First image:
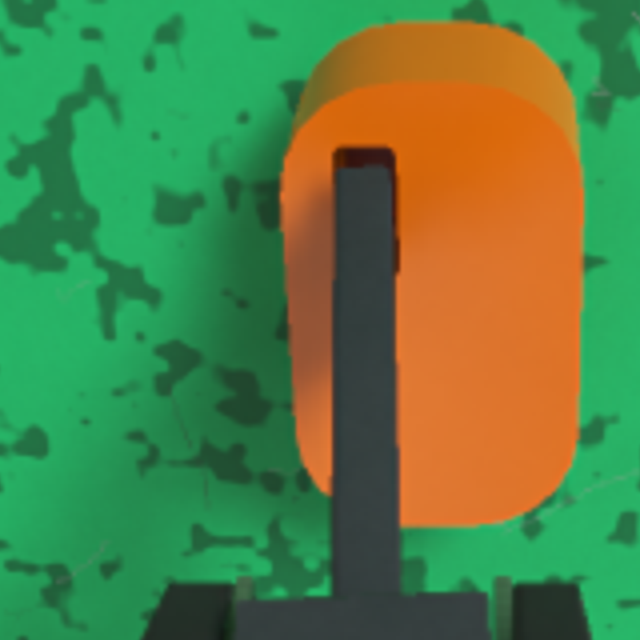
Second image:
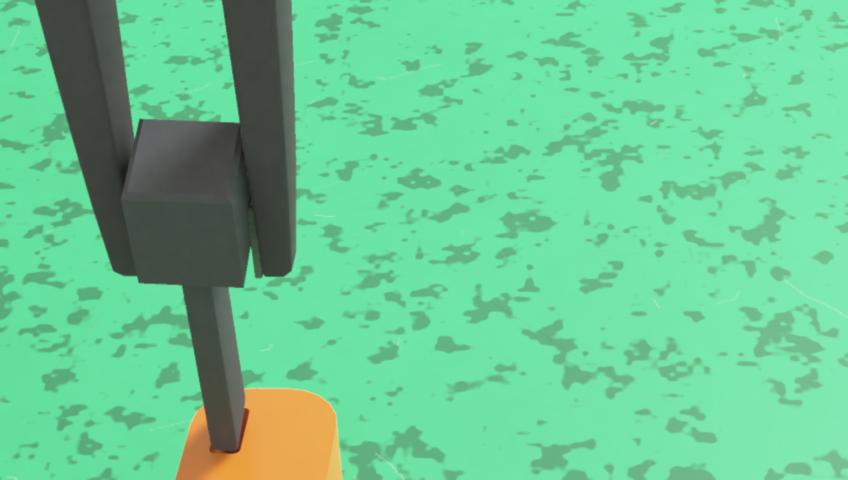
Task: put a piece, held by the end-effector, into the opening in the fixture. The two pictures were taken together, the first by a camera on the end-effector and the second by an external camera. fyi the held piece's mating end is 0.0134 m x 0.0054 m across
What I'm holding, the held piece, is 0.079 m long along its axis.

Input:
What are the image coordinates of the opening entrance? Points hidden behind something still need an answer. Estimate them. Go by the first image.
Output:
(366, 214)

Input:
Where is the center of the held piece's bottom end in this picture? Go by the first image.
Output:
(365, 222)

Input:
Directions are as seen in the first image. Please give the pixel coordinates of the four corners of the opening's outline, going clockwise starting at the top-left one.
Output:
(331, 145), (396, 145), (400, 279), (337, 279)

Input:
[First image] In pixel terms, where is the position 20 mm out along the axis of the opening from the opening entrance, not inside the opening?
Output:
(352, 303)

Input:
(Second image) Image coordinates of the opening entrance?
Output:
(229, 430)

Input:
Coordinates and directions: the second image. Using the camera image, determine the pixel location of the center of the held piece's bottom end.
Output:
(228, 422)

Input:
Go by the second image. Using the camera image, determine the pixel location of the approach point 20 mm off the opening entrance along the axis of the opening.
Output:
(218, 351)

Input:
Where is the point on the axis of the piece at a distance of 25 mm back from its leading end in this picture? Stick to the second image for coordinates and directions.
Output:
(216, 347)

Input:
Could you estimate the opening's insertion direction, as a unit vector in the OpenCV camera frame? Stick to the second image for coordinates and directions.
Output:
[0.05, 0.82, 0.57]

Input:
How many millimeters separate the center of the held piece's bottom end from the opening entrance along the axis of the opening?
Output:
2.0 mm

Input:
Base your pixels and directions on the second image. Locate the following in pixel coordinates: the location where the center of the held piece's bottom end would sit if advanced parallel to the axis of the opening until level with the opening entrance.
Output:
(229, 430)

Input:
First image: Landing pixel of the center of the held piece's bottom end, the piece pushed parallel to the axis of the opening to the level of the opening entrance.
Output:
(366, 214)

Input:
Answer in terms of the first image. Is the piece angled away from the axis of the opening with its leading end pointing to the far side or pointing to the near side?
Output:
near side

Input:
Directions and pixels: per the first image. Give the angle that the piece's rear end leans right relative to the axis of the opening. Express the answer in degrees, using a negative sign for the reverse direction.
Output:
5.6

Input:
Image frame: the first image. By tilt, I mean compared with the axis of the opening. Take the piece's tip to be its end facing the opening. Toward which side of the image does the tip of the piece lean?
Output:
Left

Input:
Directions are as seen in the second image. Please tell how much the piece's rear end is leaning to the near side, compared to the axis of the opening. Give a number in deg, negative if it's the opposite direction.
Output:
15.5

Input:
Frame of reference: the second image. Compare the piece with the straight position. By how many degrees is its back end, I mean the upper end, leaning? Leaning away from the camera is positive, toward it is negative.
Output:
-15.5°
